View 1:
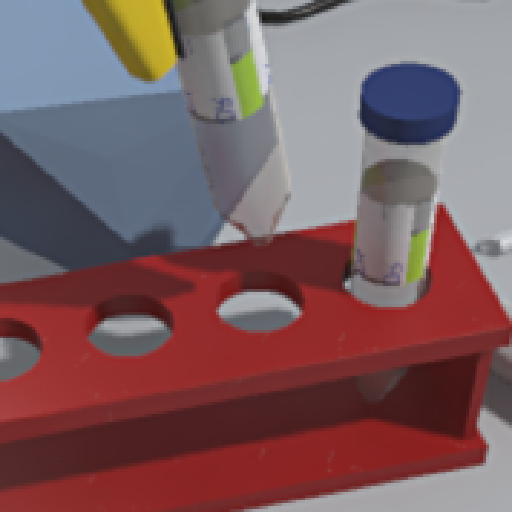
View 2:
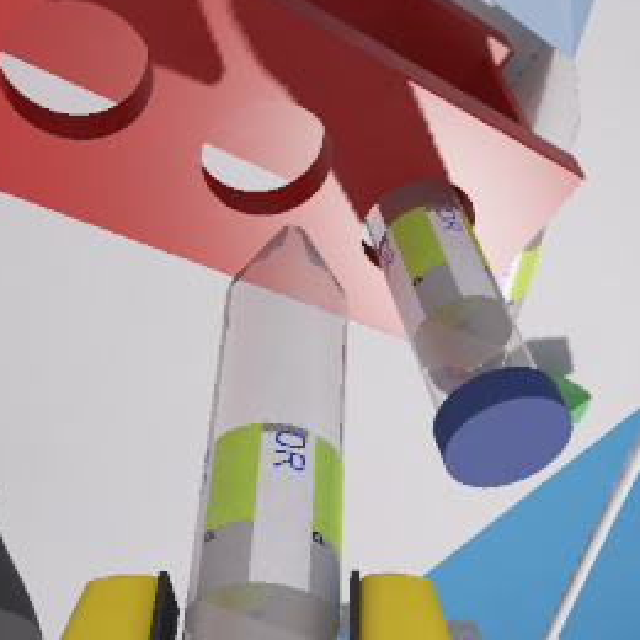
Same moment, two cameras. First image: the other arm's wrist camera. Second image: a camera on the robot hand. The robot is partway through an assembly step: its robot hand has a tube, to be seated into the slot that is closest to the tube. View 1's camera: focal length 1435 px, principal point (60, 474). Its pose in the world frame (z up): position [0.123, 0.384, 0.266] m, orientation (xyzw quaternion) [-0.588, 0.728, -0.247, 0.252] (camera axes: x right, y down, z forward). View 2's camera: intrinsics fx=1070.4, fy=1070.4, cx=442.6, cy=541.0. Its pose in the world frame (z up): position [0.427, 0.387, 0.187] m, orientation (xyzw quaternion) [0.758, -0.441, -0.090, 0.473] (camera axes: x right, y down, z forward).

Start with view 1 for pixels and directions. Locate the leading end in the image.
(262, 238)

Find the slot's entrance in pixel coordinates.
(259, 300)

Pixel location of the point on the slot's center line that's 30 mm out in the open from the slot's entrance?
(263, 193)

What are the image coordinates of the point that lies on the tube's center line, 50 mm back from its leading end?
(221, 66)

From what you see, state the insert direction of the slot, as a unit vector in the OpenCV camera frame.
[0.08, 0.66, 0.75]

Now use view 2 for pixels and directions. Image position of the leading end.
(292, 236)

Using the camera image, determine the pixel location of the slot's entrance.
(267, 160)

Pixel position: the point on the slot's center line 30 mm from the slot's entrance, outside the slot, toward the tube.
(309, 292)

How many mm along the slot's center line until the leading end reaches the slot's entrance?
18 mm

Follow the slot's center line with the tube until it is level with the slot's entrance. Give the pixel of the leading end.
(268, 161)

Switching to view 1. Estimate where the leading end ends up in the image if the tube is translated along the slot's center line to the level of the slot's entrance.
(259, 300)

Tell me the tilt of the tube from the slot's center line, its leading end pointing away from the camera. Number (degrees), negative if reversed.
11

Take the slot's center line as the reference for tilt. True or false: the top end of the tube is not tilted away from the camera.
True

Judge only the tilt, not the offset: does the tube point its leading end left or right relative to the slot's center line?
Right

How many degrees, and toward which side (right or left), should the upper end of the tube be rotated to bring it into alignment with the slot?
10° to the right
